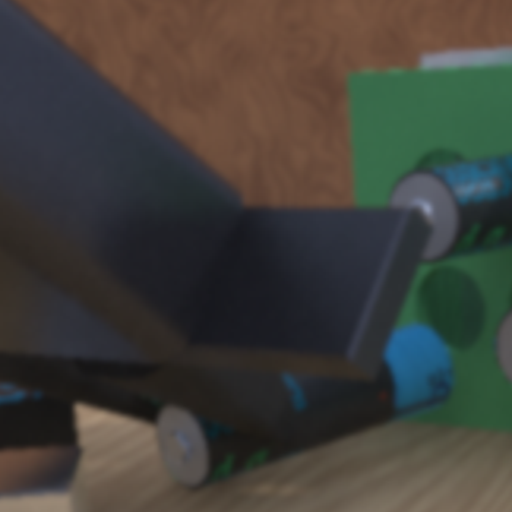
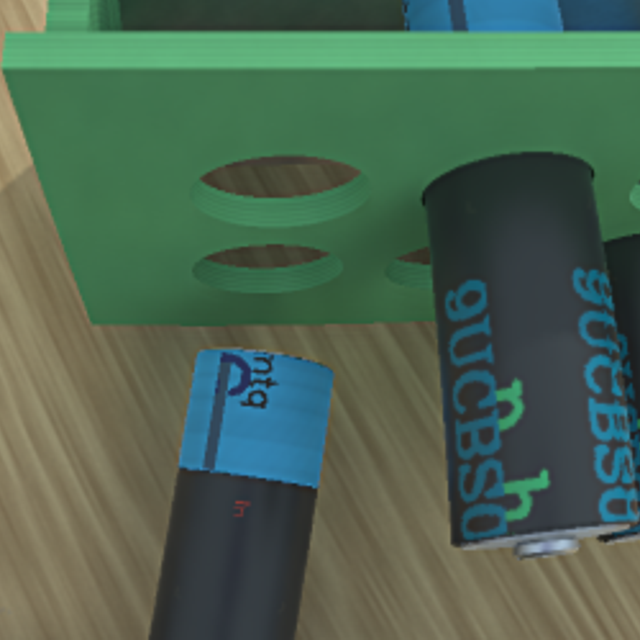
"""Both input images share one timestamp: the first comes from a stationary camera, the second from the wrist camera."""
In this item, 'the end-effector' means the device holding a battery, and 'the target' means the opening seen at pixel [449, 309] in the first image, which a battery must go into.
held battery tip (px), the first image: (425,365)
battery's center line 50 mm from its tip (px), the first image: (181,445)
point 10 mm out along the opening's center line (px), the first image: (411,318)
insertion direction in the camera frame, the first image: [0.74, -0.21, 0.63]
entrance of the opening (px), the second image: (267,270)
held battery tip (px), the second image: (265,361)
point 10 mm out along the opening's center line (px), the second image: (270,369)
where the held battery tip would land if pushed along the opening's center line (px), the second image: (264,295)
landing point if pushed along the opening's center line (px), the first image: (452,358)
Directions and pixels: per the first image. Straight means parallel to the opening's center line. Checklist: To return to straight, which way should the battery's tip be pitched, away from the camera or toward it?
The tip should be pitched 10° away from the camera.
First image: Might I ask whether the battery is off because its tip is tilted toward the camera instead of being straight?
Yes
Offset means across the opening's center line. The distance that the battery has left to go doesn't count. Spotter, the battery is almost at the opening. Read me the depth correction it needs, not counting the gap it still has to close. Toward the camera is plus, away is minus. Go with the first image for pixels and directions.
+1.9 mm
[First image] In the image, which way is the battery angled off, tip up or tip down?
Tip up
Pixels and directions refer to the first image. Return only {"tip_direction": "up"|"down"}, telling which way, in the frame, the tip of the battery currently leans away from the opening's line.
{"tip_direction": "up"}
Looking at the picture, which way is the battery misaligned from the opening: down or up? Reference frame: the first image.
Down
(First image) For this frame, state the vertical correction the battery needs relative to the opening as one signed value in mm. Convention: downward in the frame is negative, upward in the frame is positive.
+8.1 mm
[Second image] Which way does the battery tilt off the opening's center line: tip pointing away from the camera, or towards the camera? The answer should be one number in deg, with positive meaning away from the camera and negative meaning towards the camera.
-5
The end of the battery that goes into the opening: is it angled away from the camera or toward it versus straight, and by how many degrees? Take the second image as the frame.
Toward the camera, 5°
